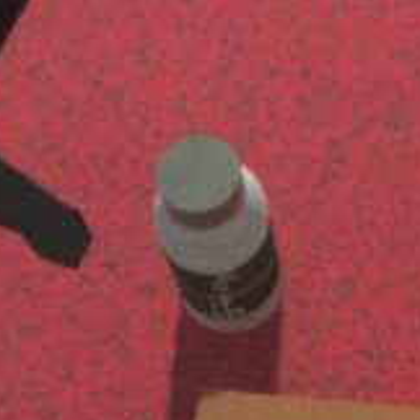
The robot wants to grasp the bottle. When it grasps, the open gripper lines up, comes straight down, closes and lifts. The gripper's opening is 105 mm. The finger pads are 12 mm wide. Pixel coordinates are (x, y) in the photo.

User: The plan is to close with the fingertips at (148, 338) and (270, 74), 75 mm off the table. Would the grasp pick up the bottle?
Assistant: Yes
